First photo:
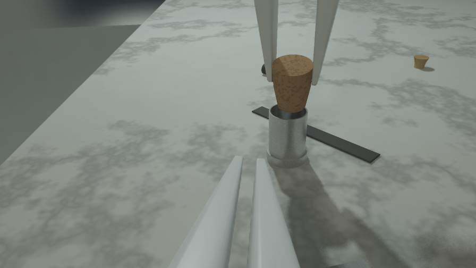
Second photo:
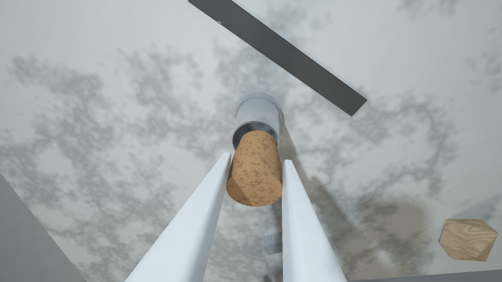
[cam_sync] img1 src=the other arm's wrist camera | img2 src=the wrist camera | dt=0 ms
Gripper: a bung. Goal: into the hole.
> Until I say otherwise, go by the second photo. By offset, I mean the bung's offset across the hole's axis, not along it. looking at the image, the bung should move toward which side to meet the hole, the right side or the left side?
the left side

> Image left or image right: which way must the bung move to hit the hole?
Image left

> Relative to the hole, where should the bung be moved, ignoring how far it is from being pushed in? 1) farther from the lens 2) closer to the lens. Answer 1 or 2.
1

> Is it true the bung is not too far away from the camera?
Yes

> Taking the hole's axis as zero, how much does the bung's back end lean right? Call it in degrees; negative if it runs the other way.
+1

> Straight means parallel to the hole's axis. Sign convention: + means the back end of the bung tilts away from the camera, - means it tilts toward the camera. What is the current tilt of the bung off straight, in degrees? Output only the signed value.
+12

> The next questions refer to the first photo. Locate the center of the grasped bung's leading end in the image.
(291, 104)

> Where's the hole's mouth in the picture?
(288, 110)

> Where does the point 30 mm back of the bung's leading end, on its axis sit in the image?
(292, 73)

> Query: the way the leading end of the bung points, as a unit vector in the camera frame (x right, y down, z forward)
[0.08, 0.73, 0.68]

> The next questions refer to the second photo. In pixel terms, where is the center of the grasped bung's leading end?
(258, 144)

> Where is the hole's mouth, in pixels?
(254, 142)

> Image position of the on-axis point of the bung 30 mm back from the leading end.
(255, 178)

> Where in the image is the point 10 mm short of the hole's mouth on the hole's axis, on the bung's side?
(253, 150)

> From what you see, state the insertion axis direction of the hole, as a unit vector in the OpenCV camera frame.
[0.08, -0.50, 0.86]

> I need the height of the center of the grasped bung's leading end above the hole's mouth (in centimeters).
0.55 cm

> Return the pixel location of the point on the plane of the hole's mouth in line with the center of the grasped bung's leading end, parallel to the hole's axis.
(258, 140)

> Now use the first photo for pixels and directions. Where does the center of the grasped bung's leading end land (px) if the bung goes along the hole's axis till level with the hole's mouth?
(291, 109)
